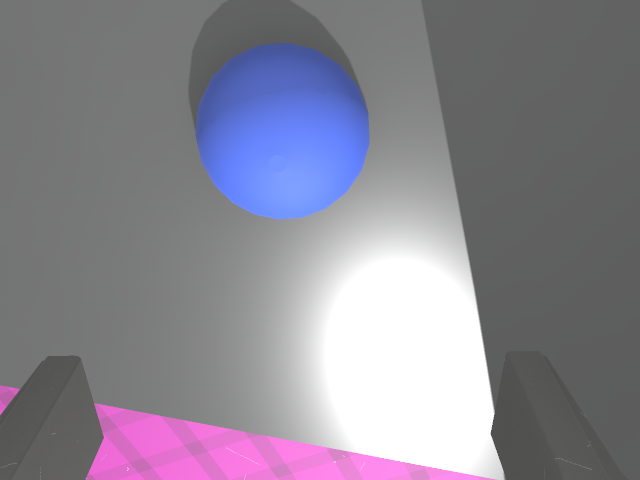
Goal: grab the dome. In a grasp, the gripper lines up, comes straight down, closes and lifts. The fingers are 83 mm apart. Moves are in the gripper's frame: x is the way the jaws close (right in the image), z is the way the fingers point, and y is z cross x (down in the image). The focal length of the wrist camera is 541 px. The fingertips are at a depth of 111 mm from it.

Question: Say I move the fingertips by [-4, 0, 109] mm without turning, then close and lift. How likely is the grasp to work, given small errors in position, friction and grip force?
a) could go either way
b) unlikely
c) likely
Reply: a
